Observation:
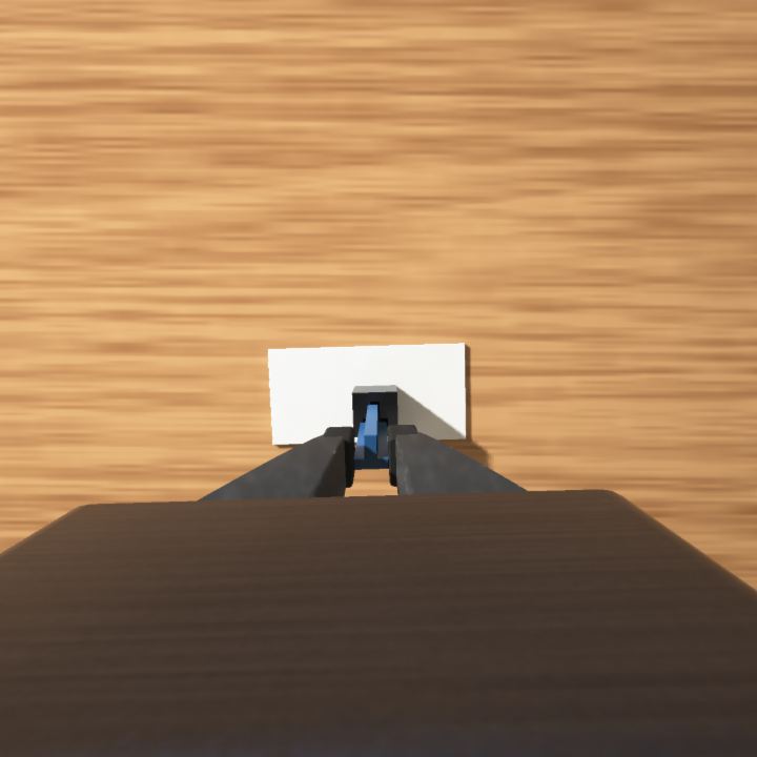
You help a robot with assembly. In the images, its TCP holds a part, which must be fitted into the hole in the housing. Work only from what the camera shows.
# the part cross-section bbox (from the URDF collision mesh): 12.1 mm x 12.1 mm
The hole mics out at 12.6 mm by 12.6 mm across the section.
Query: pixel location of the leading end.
(373, 417)

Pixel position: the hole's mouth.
(375, 414)

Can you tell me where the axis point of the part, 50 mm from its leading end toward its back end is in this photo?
(371, 442)

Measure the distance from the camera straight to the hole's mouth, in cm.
24.5 cm

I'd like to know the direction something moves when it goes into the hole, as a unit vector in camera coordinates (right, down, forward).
[0.00, -0.11, 0.99]

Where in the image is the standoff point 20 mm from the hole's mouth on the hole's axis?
(374, 422)

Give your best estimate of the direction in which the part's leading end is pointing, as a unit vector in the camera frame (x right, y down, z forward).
[0.00, -0.11, 0.99]

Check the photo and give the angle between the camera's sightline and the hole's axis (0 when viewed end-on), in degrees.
10.2°

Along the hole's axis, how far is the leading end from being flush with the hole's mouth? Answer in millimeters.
Hard to tell when looking along the axis: roughly 0 to 12 mm. A side view would settle it.

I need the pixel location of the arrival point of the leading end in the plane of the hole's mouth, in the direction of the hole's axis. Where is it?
(373, 414)

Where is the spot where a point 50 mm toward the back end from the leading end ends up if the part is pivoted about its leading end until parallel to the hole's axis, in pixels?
(371, 442)

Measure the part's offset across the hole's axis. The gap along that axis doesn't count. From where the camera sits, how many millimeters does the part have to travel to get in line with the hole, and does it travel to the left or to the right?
1.0 mm, to the right

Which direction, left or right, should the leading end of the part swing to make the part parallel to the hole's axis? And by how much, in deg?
0.0°
